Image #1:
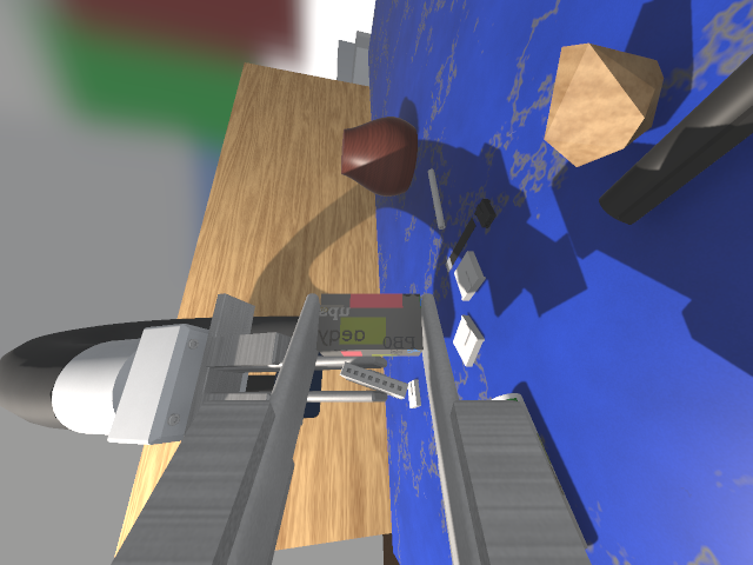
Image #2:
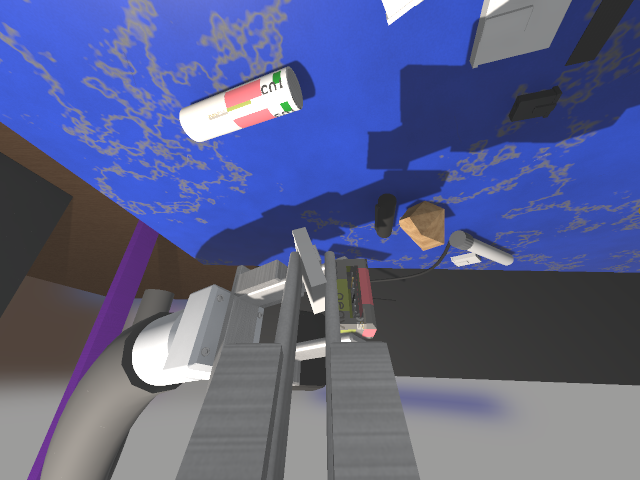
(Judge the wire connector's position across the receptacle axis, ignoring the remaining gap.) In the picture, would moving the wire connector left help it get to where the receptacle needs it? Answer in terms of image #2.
No
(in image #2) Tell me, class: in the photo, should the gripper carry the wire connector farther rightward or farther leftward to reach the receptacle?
It should carry it farther rightward.
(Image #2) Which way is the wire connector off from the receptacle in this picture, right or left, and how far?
Left, 21 mm
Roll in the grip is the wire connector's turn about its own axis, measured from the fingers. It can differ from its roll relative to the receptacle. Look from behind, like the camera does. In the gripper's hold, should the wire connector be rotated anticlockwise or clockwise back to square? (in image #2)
It should be rotated clockwise by 19 degrees.
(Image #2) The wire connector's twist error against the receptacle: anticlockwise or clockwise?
The twist error is anticlockwise.
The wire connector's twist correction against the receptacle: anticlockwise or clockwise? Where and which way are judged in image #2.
The twist correction is clockwise.
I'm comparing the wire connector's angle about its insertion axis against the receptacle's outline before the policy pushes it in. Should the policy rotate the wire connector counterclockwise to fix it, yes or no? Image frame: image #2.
No.
